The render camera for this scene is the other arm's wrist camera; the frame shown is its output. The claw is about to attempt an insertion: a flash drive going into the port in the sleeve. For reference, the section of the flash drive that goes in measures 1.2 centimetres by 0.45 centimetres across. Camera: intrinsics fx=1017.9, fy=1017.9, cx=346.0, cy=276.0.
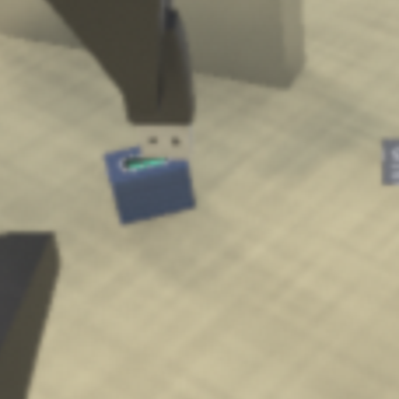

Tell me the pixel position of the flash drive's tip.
(168,152)
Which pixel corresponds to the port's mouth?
(145,159)
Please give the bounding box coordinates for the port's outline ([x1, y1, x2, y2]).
[120, 149, 170, 170]
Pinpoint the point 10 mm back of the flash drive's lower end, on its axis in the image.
(163,121)
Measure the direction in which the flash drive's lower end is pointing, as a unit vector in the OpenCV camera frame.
[-0.01, 0.63, 0.78]
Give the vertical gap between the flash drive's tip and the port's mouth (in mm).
17.8
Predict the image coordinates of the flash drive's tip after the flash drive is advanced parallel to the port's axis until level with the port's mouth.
(179,208)
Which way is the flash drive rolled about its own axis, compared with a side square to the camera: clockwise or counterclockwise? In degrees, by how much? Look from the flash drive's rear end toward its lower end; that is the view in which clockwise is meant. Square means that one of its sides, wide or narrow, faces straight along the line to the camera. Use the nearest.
Hard to tell from this view: somewhere between 19° clockwise and 11° counterclockwise. I'd look again from closer, or from another side.
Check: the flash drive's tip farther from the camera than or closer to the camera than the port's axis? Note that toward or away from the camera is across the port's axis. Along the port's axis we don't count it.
Closer
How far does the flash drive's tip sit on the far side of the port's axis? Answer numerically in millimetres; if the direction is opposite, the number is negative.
-22.2
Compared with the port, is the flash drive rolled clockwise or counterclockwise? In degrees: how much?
Unclear from this view: probably between 37° clockwise and 7° clockwise. A closer look or another angle would help.
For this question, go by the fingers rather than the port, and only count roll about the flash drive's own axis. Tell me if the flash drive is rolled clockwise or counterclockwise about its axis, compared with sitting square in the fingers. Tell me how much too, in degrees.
Unclear from this view: somewhere between 18° clockwise and 12° counterclockwise. I'd look again from closer, or from another side.
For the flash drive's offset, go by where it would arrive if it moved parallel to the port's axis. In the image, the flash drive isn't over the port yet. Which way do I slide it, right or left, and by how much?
Left, 5.9 mm
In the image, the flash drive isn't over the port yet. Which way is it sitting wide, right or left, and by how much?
Right, 5.9 mm
